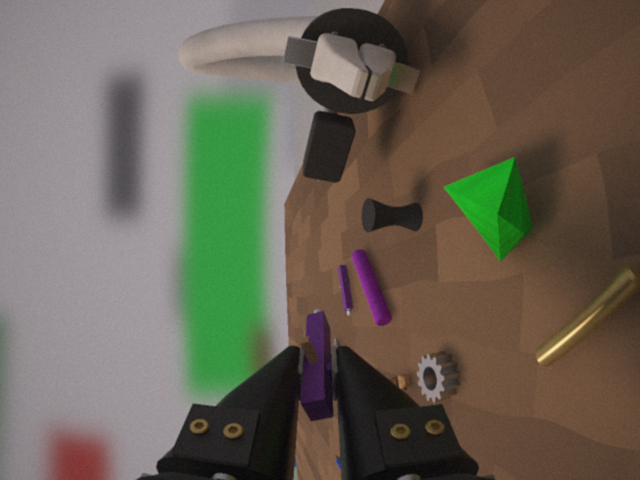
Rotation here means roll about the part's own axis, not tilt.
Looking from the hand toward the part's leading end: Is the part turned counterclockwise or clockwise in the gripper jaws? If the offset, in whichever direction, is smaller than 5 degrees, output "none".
counterclockwise
